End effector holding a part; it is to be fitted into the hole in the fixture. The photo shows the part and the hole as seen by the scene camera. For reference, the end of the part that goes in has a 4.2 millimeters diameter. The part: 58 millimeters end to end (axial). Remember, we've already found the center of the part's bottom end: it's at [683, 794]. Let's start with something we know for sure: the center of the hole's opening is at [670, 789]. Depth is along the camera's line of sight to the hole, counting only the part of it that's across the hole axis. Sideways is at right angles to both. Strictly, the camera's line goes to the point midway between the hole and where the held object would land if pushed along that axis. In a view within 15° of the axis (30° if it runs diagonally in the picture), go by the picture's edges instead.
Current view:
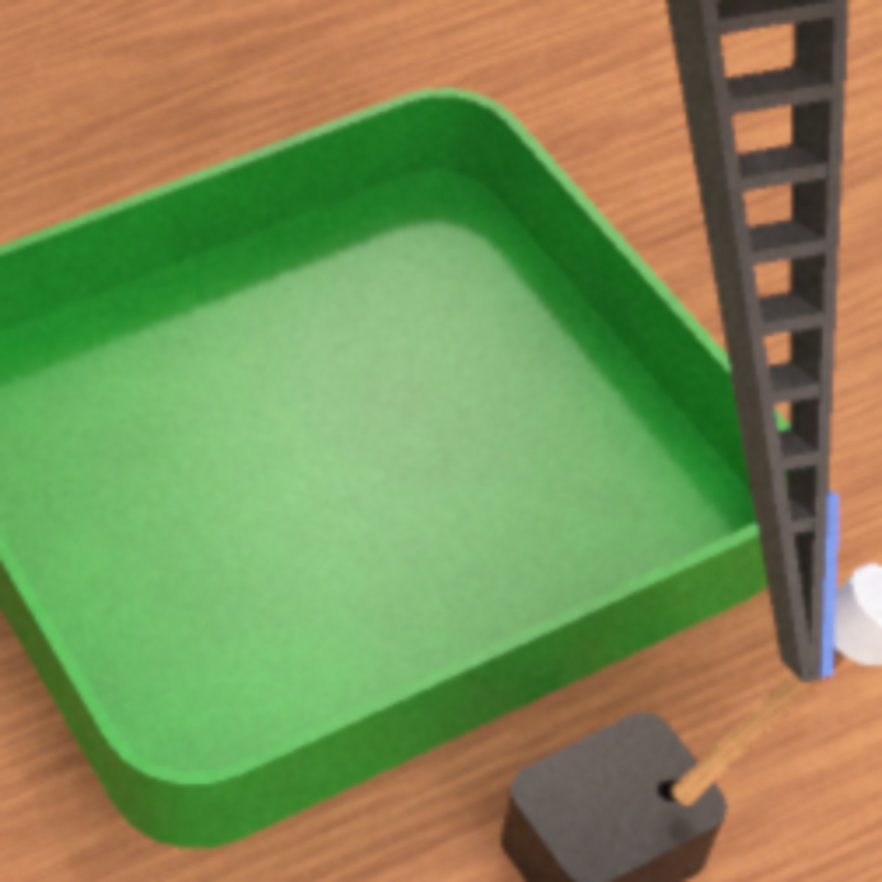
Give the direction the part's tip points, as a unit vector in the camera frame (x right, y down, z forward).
[-0.40, 0.56, 0.72]
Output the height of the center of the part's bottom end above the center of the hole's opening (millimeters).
4.7
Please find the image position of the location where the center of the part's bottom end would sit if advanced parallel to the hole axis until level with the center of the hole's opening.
[678, 807]
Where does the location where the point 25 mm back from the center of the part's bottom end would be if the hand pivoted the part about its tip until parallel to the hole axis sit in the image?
[710, 718]
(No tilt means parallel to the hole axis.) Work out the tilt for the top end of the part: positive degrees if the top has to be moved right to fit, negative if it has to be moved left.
-20°
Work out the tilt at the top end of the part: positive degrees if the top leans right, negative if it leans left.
+20°
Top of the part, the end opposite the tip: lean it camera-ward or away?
Camera-ward
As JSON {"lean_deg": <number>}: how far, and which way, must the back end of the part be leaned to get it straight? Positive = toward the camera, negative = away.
{"lean_deg": 14}
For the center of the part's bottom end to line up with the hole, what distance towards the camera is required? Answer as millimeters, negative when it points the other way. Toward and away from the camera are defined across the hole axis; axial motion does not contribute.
-3.0
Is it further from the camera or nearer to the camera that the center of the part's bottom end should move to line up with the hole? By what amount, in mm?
3.0 mm further
